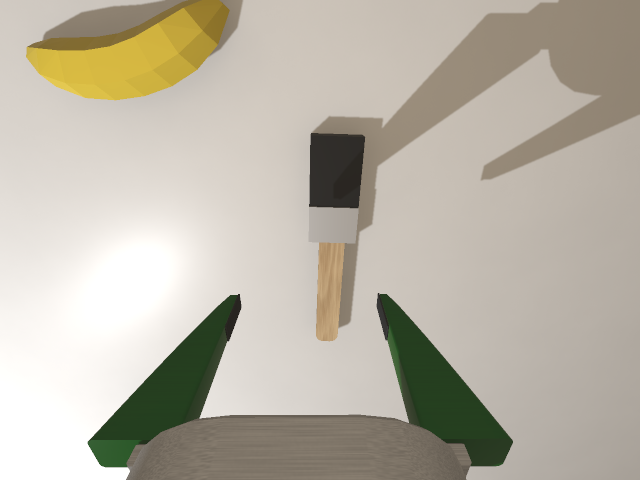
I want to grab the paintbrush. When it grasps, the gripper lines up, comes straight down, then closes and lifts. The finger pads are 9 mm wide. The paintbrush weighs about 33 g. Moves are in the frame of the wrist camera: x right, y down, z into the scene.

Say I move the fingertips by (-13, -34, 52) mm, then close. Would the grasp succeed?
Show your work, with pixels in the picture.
Open fingertips: (241, 237) and (344, 237)
Their height above the table: 7 mm
Way in: a finger hits the paintbrush at (345, 242).
Answer: No

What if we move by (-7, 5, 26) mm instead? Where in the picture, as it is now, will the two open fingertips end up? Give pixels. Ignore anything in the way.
(241, 299) and (358, 299)

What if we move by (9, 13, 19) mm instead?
(263, 315) and (385, 314)

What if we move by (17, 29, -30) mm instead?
(261, 379) and (429, 378)

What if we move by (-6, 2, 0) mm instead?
(230, 304) and (366, 303)
